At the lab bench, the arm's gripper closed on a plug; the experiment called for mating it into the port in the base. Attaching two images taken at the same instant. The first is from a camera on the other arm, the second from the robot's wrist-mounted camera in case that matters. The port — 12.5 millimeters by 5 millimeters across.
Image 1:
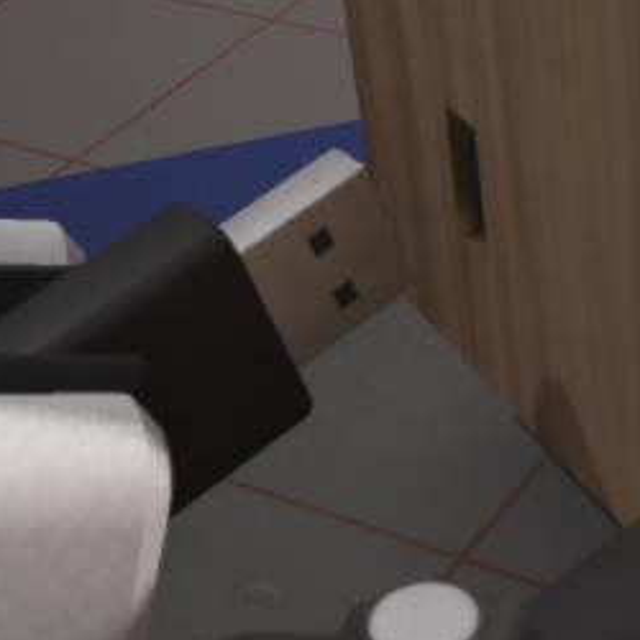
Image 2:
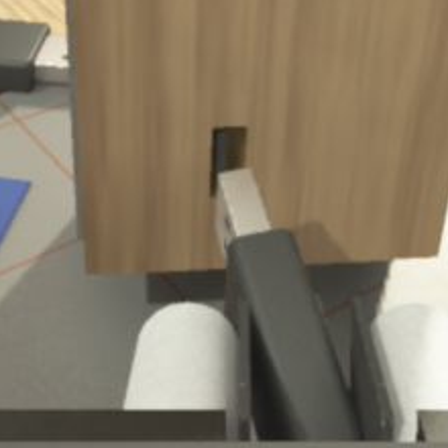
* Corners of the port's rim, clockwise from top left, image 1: (443, 103), (474, 129), (489, 265), (460, 237)
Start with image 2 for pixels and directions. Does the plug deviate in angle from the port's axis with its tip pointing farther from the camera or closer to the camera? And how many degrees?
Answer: 14° closer
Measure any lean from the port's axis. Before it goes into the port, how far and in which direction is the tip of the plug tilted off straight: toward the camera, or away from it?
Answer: 14° toward the camera
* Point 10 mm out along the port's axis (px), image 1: (349, 227)
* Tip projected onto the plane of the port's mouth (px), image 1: (465, 183)
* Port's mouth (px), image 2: (228, 162)
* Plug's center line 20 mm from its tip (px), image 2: (273, 329)
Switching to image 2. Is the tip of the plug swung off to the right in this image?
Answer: No.
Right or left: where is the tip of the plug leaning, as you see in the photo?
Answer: left
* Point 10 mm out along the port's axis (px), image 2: (236, 209)
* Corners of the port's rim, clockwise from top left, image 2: (211, 127), (248, 125), (243, 196), (209, 198)
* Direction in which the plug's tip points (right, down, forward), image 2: [-0.25, -0.68, 0.69]
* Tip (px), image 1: (377, 215)
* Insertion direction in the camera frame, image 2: [-0.12, -0.52, 0.84]
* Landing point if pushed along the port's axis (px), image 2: (226, 162)
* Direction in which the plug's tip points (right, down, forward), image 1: [0.73, -0.56, 0.40]
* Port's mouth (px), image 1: (467, 185)
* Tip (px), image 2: (232, 198)
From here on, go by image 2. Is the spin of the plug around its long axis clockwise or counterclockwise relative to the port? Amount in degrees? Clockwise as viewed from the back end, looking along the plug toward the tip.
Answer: 3° counterclockwise
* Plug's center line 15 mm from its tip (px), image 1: (215, 329)
